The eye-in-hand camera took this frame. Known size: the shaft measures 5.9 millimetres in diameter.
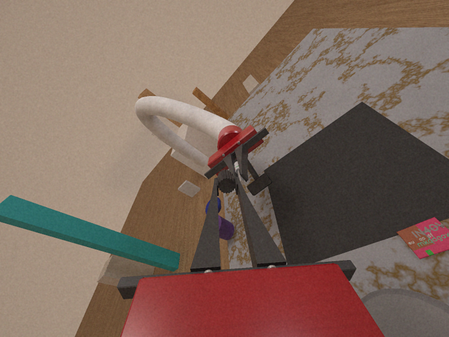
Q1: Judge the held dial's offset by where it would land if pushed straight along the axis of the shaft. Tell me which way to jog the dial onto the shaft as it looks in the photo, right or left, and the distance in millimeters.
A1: Right, 18 millimeters
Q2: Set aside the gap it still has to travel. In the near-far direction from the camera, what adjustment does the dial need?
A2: Move it farther from the camera.
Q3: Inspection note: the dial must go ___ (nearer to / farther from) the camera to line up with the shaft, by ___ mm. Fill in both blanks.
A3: Farther from, 11 mm
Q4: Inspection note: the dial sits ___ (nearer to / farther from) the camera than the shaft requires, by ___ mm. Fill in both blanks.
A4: Nearer to, 11 mm
